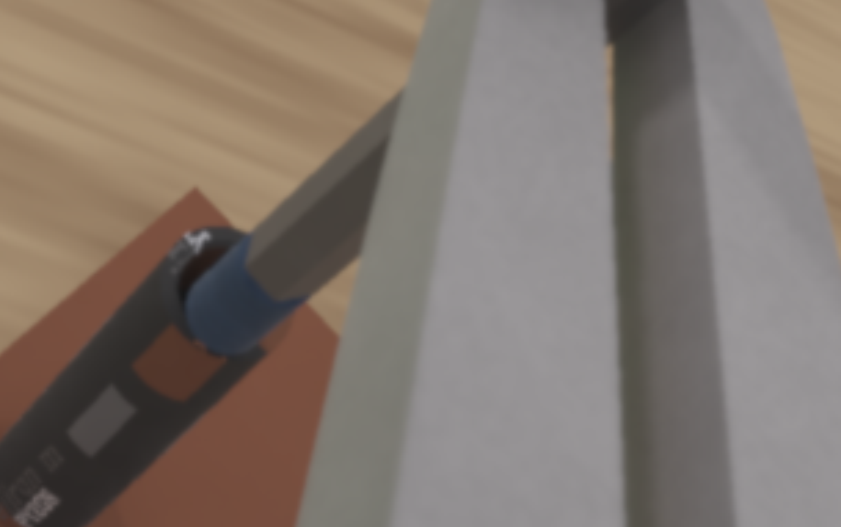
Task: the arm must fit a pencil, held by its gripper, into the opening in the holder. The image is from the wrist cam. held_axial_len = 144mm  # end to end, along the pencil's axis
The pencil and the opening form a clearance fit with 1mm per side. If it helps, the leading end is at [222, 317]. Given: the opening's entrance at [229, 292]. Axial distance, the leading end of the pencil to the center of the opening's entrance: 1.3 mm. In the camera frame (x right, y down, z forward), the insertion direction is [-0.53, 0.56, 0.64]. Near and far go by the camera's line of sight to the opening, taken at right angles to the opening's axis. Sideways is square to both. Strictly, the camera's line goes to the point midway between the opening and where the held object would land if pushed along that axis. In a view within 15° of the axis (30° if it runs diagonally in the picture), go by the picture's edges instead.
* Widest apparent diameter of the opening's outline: 104 px
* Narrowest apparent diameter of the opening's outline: 88 px
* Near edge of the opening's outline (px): [197, 324]
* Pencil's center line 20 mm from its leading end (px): [310, 238]
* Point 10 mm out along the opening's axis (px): [272, 248]
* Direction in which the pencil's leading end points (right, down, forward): [-0.52, 0.51, 0.68]
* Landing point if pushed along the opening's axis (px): [216, 322]
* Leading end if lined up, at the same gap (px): [234, 286]
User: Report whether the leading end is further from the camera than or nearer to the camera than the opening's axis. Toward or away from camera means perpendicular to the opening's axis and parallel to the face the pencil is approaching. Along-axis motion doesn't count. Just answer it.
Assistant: Nearer
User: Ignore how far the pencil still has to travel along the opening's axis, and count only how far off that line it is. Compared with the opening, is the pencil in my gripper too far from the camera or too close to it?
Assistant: It's too close to the camera.
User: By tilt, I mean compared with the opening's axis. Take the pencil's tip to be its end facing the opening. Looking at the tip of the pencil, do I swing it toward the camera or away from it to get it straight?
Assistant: Toward
